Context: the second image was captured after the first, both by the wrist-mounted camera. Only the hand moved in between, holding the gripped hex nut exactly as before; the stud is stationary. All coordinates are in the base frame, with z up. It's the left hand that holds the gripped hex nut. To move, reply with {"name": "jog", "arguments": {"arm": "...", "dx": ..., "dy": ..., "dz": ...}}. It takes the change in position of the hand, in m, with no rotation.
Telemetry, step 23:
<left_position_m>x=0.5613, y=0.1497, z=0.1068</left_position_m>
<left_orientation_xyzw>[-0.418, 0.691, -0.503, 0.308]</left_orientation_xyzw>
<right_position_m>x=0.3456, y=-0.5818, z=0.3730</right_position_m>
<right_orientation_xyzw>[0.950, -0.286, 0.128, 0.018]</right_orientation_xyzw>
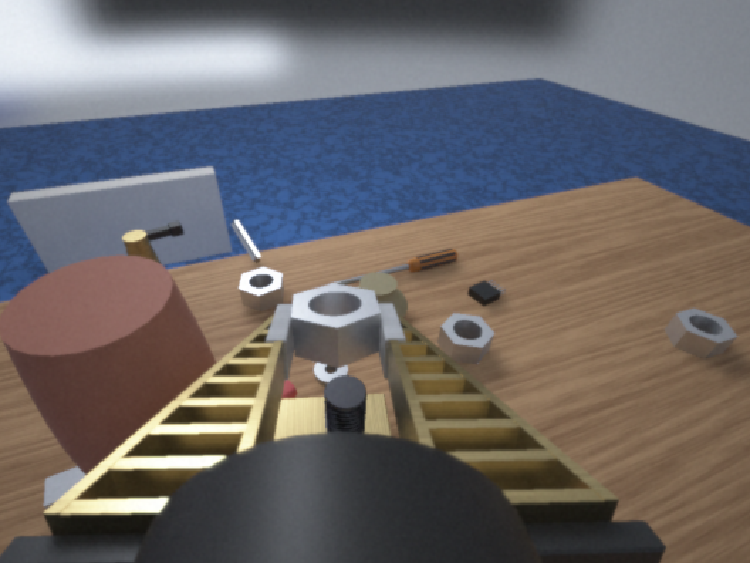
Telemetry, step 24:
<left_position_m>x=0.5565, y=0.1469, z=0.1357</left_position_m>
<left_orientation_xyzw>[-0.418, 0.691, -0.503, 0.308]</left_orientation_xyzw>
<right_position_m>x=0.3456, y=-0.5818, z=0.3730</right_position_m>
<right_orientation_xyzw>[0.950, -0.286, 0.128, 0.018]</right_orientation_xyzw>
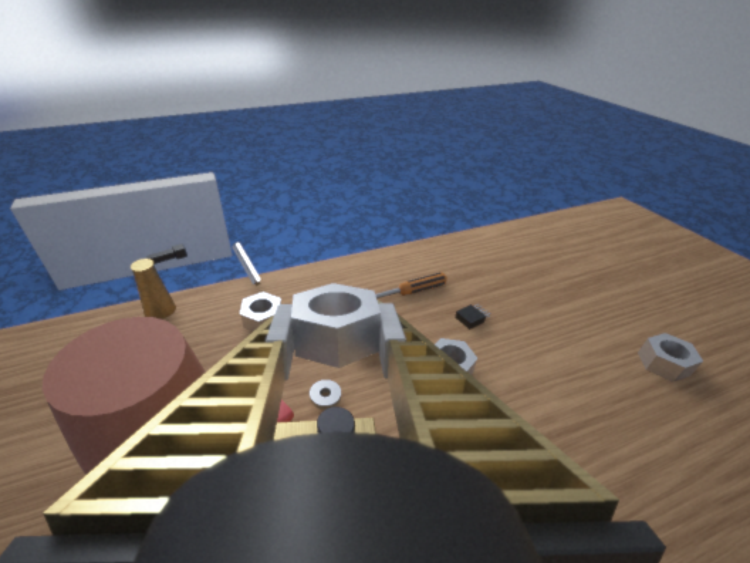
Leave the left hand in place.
{"name": "jog", "arguments": {"arm": "left", "dx": 0.0000, "dy": 0.0000, "dz": 0.0000}}
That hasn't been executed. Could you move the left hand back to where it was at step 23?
{"name": "jog", "arguments": {"arm": "left", "dx": 0.0048, "dy": 0.0028, "dz": -0.0289}}
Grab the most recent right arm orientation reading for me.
[0.950, -0.286, 0.128, 0.018]
